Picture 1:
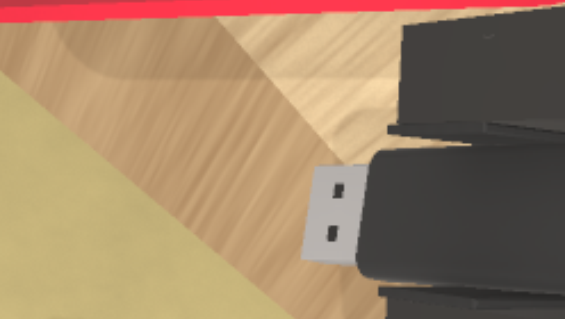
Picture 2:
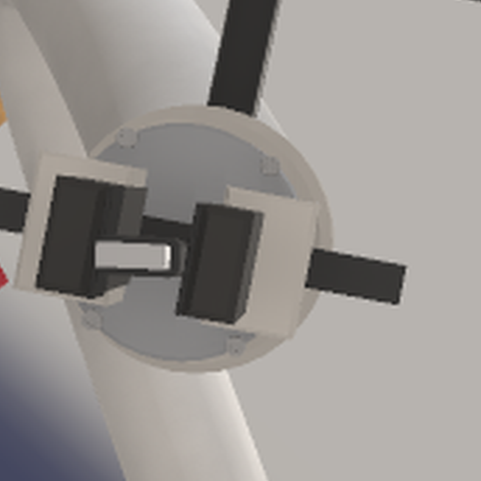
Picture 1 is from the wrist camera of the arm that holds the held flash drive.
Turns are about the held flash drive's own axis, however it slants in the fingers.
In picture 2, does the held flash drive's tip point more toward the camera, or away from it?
Toward
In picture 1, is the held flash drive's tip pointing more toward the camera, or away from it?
Away
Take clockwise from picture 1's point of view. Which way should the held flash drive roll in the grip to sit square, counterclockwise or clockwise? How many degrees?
Counterclockwise, 8 deg
